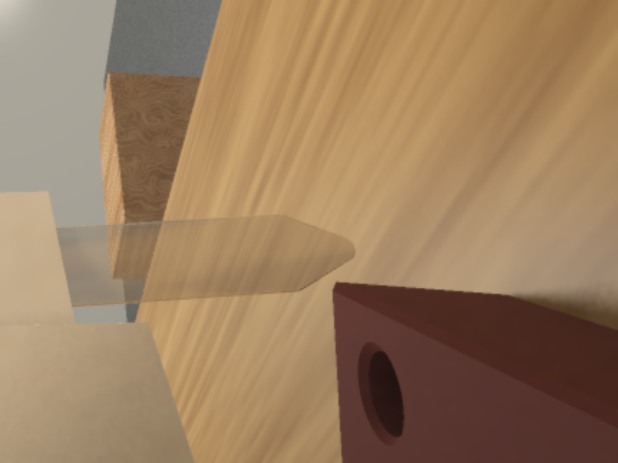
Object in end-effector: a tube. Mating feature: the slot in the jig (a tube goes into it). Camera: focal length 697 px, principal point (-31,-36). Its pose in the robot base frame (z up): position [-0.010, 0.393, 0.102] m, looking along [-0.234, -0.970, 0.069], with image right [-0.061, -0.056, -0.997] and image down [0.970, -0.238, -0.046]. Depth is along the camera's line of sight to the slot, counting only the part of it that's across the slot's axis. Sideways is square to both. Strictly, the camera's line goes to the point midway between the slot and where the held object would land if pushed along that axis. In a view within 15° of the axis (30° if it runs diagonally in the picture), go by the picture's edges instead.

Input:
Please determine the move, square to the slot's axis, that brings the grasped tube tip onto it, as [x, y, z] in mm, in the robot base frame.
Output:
[21.1, -16.8, 0.0]
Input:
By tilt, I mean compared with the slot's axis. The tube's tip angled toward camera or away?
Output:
away
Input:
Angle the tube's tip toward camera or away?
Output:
toward
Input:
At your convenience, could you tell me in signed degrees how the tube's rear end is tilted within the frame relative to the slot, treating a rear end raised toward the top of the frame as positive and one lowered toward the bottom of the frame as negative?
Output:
-7°
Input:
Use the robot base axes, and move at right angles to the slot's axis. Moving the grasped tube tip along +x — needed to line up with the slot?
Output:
yes
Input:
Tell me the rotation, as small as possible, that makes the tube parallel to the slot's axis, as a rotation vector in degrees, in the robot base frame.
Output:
[6, -6, 0]
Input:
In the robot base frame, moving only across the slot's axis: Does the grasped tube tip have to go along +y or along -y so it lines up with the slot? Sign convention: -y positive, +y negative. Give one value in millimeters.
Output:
17
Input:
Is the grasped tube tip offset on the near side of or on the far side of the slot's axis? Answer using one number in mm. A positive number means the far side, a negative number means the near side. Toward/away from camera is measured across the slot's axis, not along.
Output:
-21
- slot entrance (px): (379,392)
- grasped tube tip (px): (349,248)
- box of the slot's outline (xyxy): [361, 350, 399, 436]
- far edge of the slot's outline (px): (362,387)
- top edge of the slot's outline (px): (373,350)
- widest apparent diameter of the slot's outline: 88 px
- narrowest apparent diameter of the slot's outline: 33 px
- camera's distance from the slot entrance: 13.1 cm
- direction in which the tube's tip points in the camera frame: [1.00, -0.03, 0.07]
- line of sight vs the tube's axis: 61 degrees
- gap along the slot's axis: 10 mm
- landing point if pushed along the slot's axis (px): (434,254)
